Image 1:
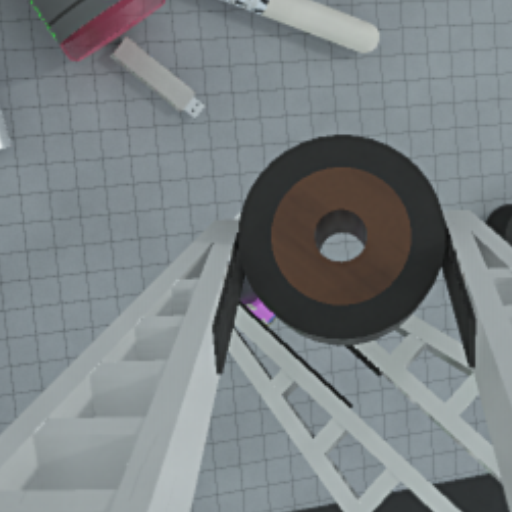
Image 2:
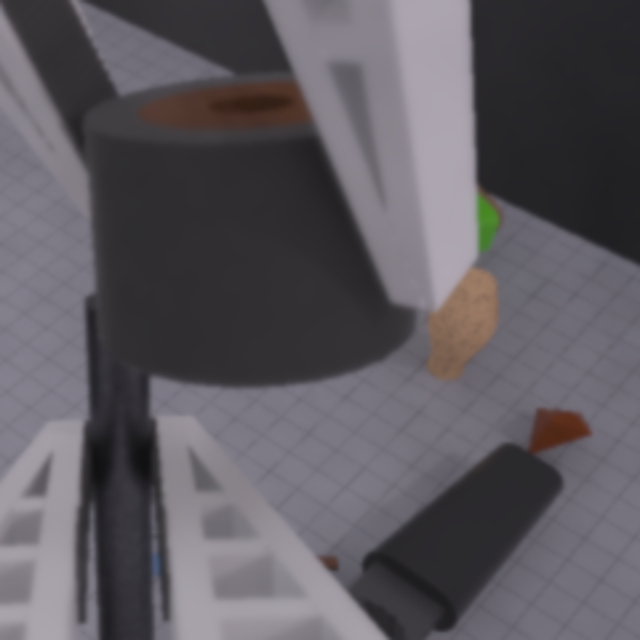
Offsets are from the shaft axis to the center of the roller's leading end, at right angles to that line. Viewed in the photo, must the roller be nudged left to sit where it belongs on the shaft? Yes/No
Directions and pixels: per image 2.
Yes
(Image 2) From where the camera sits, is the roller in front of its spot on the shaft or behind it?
in front
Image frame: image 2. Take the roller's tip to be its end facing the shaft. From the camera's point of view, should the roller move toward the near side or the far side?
Toward the far side.
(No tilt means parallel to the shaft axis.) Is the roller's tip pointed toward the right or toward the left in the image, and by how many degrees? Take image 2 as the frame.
Toward the right, 2°
